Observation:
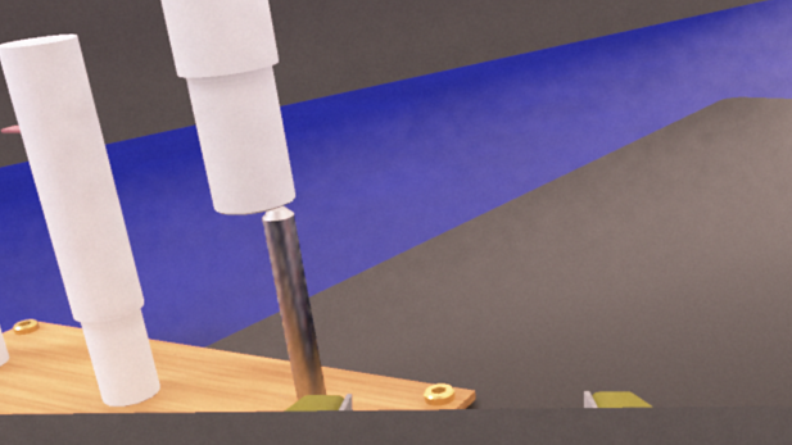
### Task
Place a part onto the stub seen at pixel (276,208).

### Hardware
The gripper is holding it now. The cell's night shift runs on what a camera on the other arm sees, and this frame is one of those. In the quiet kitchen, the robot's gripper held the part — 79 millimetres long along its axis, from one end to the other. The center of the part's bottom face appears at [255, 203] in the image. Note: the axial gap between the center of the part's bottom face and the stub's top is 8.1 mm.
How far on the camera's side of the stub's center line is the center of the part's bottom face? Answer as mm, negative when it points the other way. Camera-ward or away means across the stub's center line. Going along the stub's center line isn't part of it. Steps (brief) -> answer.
Bottom at [255, 203], stub at [276, 208]
Gap along the axis ≈ 8.1 mm
Pushed straight on, it lands at [265, 251]
Its miss has a component of 39.6 px toward the camera
Scale that way ≈ 1.61 px/mm
Offset = 39.6 / 1.61 = 24.6 mm
Answer: 24.6
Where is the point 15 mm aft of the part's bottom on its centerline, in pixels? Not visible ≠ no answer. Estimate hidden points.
[236, 108]
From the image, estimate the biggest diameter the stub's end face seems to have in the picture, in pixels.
18 px
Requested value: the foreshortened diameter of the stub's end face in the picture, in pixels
5 px
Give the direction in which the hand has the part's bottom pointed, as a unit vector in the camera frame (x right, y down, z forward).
[0.10, 0.91, 0.40]
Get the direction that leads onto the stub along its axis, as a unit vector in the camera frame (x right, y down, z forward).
[0.10, 0.91, 0.40]
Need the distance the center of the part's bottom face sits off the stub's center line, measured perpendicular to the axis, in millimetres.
24.8 mm
